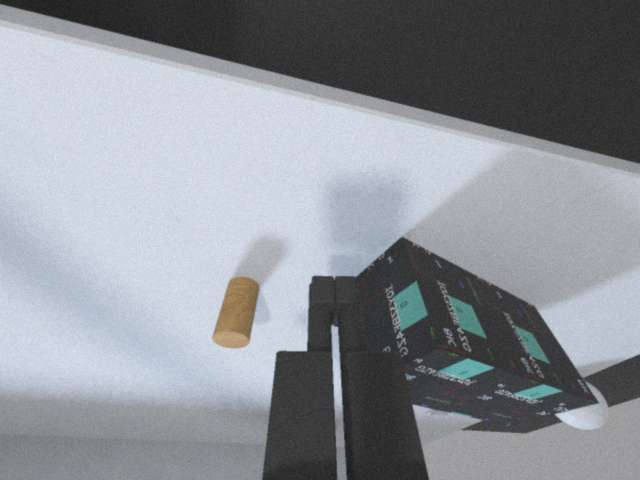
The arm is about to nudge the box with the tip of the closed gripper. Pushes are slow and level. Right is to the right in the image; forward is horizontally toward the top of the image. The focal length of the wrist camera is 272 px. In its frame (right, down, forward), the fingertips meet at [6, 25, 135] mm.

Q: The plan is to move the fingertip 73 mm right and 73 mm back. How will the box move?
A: It slides along with almost no turn.

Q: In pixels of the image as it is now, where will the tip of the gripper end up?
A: [436, 352]

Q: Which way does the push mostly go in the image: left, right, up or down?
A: right

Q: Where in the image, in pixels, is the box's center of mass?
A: [460, 340]

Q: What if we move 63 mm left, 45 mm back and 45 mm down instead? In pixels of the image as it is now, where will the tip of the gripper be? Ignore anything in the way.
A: [241, 276]

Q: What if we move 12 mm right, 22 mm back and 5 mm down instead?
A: [352, 306]
